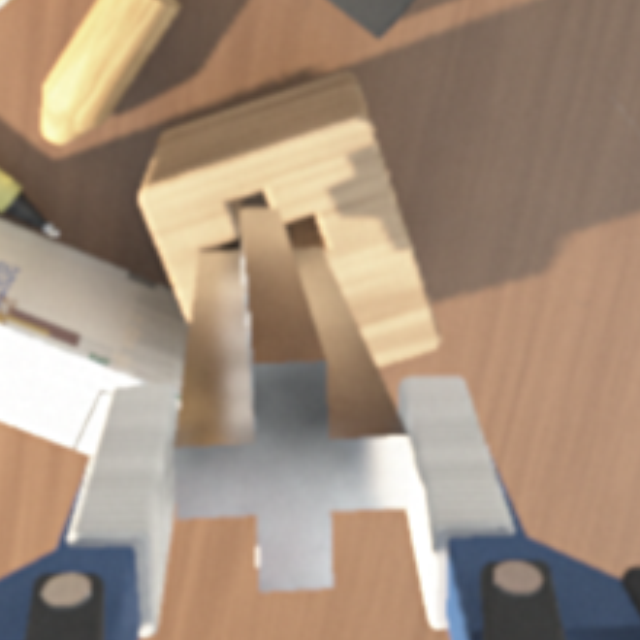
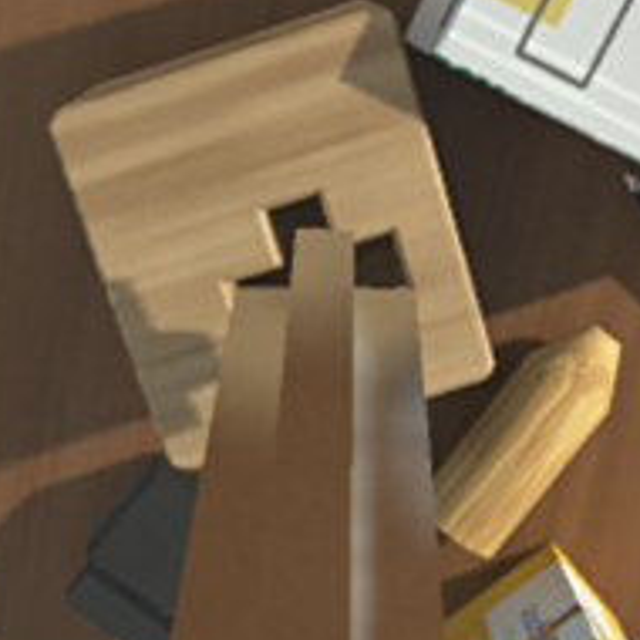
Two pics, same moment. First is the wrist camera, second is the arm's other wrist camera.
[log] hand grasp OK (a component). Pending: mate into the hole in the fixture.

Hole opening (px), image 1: [265, 250]
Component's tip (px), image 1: [261, 268]
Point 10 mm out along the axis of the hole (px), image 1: [265, 265]
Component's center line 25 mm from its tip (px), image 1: [264, 292]
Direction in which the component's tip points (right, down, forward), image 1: [-0.06, -0.11, 0.99]
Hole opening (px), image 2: [317, 285]
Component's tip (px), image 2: [325, 314]
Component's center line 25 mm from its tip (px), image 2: [321, 383]
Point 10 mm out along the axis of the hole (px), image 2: [318, 297]
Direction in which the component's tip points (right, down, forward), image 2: [0.03, -0.48, 0.88]
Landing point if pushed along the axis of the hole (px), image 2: [322, 294]
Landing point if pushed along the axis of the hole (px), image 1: [261, 244]

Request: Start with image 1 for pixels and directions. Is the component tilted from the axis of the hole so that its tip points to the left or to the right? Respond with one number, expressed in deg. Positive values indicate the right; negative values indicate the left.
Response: -2

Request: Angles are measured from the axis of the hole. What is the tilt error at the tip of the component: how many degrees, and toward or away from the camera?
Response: 11° away from the camera

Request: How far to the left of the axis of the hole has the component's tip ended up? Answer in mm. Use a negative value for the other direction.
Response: +1

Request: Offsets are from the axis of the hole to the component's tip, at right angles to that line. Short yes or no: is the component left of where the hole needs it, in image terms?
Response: Yes

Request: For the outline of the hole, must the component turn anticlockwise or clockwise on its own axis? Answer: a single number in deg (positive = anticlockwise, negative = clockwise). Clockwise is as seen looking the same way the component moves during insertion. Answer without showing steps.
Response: +17

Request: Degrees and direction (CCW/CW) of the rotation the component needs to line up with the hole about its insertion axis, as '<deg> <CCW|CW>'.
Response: 17 CCW

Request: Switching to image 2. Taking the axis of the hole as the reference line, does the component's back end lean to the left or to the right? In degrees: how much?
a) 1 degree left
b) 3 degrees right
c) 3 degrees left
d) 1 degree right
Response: c
